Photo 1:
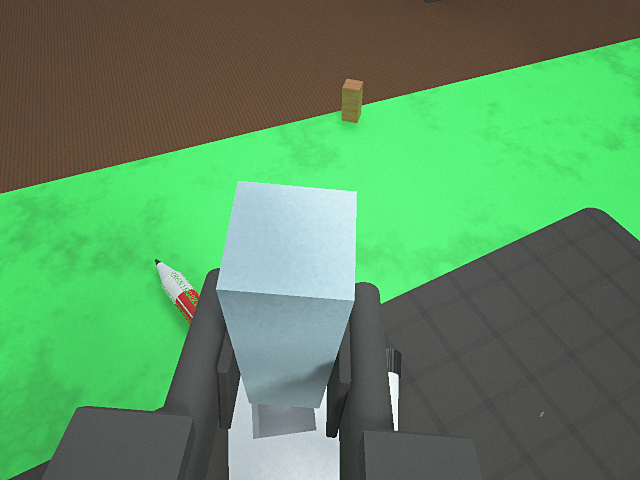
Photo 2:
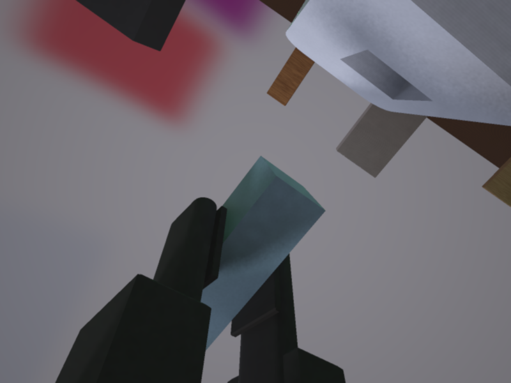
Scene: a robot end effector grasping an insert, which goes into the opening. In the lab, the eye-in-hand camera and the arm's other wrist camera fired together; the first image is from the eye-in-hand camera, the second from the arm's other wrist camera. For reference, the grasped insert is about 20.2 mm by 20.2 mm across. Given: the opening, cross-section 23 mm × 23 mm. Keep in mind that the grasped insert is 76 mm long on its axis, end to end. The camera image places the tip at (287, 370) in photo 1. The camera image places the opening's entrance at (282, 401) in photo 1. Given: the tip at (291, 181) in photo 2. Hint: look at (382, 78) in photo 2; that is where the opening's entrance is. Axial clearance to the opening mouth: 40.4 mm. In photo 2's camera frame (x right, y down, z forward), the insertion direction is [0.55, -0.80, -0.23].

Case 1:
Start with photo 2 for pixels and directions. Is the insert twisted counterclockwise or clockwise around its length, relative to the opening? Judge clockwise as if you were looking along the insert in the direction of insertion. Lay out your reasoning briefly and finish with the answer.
Across its tip, its midline runs from (267, 164) to (313, 197)
Matched to the opening, that would run from (266, 163) to (315, 199)
So it's rolled about 11° clockwise
Answer: Clockwise
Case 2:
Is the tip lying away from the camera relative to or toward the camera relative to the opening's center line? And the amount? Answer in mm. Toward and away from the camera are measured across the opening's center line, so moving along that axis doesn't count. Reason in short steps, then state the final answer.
Photo 2: tip at (291, 181), opening at (382, 78)
Photo 1: tip at (287, 370), opening at (282, 401)
Let g be the gap along the axis, d the offset away from photo 2's camera, and s the offset to the right in photo 2
s ≈ -4.1 mm
In photo 2 it looks 38.6 mm out along the axis: 0.97 g + 0.25 d + 0.01 s = 38.6
In photo 1 it looks 7.7 mm out along the axis: 0.23 g + 0.97 d - 0.07 s = 7.7
Solving: g = 40.3 mm, d = -1.9 mm
Answer: 1.9 mm toward
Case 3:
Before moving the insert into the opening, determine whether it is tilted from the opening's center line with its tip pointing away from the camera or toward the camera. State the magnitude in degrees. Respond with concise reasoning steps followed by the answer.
If it were straight, the insert would be seen about 98° from end-on
It's seen about 96° from end-on
Its rear end leans 98 - 96 = 2° toward the camera, so its tip points away from the camera
Answer: 2° away
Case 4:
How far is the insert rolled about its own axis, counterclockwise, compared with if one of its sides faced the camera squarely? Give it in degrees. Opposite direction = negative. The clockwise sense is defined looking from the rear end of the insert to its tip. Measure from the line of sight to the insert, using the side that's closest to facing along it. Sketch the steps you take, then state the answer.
Across its tip, its midline runs from (267, 164) to (313, 197)
Square to the camera, that would run from (267, 162) to (316, 201)
So it's rolled about 27° clockwise
Answer: -27
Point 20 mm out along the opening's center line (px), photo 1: (278, 387)
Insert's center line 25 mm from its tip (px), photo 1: (288, 342)
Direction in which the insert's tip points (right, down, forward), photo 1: [-0.08, 0.53, 0.84]
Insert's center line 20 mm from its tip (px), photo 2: (253, 228)
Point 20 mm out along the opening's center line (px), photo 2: (340, 135)
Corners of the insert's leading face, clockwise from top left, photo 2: (260, 155), (303, 186), (325, 210), (276, 175)
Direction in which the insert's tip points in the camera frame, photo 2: [0.60, -0.77, -0.20]
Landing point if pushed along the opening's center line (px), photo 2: (371, 68)
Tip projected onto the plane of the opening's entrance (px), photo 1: (294, 402)
